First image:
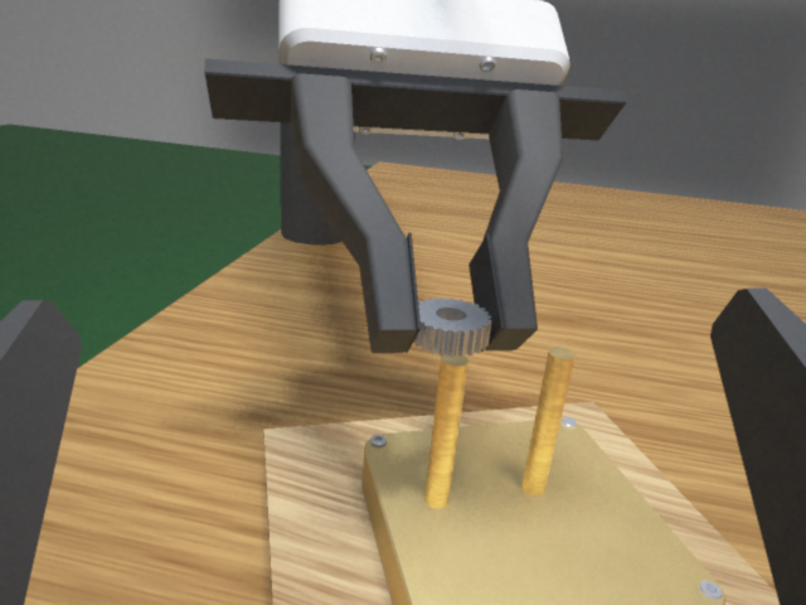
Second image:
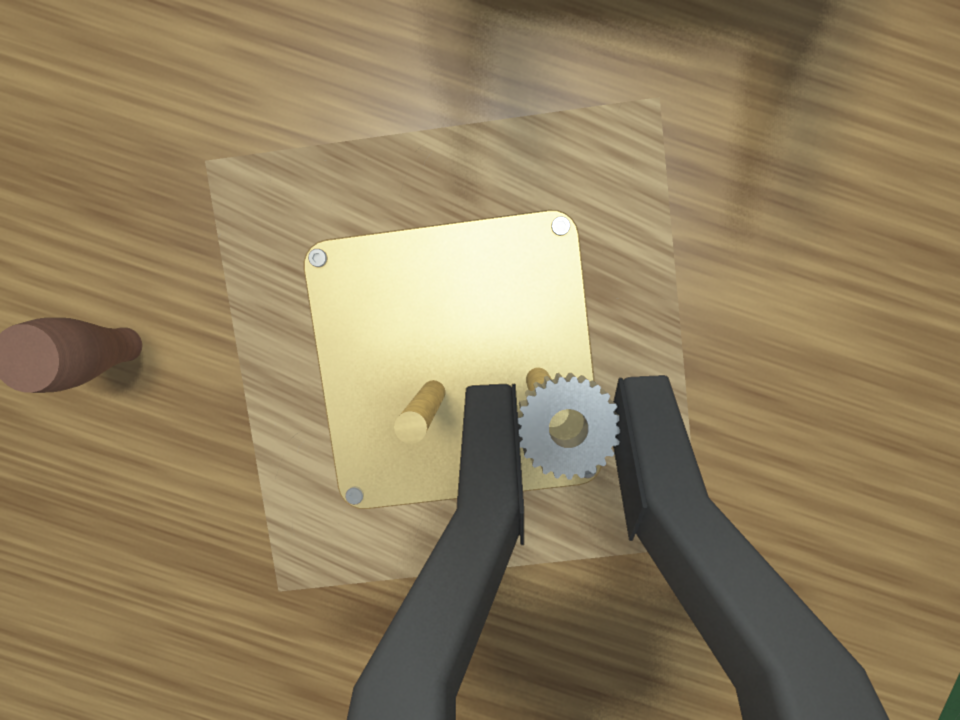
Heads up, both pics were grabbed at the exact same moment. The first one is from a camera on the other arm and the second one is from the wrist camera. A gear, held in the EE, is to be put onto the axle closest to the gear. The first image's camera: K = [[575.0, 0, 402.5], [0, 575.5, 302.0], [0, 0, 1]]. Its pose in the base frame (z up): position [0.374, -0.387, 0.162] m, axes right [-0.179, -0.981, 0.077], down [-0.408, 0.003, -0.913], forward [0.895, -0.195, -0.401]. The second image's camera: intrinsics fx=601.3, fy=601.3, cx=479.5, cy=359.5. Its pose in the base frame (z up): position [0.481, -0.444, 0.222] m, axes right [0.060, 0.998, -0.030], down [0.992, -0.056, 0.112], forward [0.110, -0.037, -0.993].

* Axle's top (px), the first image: (454, 359)
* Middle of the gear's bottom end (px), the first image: (448, 337)
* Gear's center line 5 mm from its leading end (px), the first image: (450, 321)
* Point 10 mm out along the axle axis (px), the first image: (458, 327)
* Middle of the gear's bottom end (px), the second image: (564, 421)
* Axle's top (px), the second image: (552, 410)
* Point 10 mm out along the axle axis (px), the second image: (556, 419)
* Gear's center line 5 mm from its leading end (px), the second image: (567, 426)
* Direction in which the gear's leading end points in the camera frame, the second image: [0.02, -0.11, 0.99]
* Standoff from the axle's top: 6 mm
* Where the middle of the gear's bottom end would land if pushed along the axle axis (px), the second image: (561, 415)
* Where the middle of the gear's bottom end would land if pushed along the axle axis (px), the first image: (445, 357)
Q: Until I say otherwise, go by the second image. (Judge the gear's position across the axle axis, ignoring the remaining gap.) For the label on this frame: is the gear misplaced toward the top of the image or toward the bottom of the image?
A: Bottom
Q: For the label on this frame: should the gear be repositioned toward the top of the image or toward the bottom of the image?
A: Top
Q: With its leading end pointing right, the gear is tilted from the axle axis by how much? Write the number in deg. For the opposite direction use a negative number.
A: 0
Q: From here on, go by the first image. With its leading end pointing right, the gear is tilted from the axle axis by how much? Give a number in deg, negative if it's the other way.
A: 0
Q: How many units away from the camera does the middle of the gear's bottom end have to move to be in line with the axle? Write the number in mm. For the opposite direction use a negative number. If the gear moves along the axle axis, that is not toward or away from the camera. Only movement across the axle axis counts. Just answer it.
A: -1
